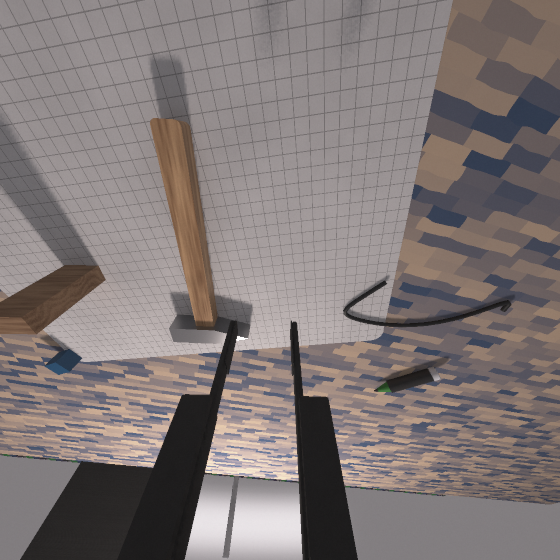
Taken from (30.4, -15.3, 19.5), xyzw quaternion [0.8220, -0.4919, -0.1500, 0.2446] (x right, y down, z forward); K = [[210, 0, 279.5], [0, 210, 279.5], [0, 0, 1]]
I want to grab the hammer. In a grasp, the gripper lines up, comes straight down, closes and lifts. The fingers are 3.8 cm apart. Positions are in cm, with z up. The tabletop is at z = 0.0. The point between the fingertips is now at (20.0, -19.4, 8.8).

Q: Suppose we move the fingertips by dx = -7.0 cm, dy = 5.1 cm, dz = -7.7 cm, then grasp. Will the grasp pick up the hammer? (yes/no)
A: yes

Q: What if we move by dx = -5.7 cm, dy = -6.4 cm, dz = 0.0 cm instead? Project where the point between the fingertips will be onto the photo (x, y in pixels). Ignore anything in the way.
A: (299, 388)
